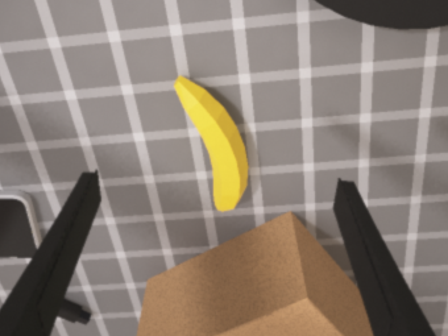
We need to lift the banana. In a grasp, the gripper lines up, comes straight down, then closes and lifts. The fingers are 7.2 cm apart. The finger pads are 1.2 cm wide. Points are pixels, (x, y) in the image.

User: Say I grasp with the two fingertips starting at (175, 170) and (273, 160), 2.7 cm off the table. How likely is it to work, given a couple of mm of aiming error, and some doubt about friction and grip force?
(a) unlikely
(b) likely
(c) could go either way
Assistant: a
